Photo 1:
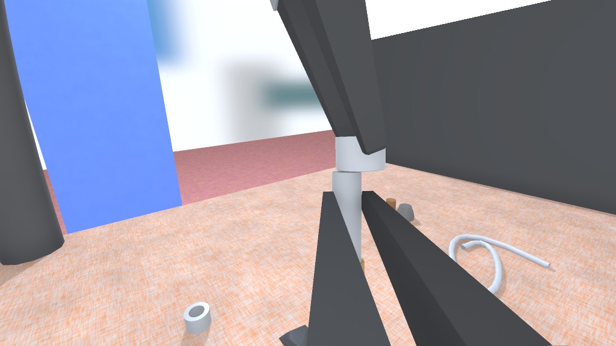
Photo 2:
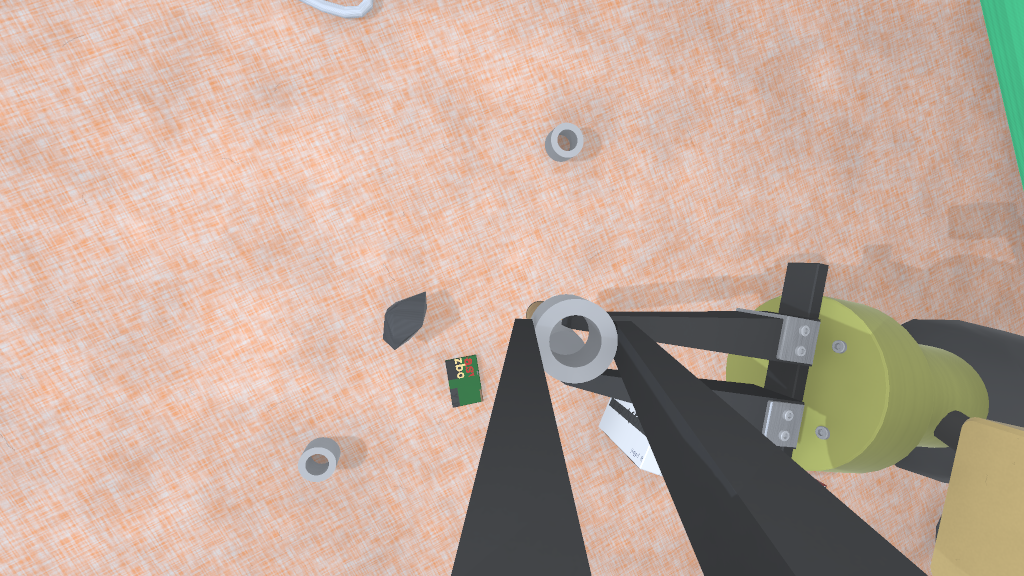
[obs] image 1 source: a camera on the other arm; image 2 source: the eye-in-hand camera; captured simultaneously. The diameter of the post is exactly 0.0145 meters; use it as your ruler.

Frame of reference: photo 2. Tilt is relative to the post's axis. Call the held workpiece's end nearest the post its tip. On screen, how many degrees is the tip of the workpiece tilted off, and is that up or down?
2°, up
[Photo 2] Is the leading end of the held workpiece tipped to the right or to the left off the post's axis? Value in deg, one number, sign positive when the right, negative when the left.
-3
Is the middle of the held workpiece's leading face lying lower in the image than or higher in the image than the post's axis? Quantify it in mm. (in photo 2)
Higher, 7.1 mm
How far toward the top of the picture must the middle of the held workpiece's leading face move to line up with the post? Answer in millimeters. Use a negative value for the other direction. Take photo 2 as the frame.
-7.1
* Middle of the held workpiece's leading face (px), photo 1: [360, 168]
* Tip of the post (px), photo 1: [346, 171]
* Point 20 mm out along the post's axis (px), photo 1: [346, 131]
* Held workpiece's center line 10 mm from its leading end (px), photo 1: [360, 148]
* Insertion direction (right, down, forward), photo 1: [0.01, 1.00, 0.06]
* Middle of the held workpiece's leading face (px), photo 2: [565, 331]
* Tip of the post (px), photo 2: [564, 353]
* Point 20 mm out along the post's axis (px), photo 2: [572, 365]
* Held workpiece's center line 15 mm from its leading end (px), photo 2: [574, 340]
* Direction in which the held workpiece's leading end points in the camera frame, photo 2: [-0.04, -0.06, 1.00]
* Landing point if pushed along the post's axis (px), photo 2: [565, 331]
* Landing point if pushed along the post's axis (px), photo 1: [360, 171]
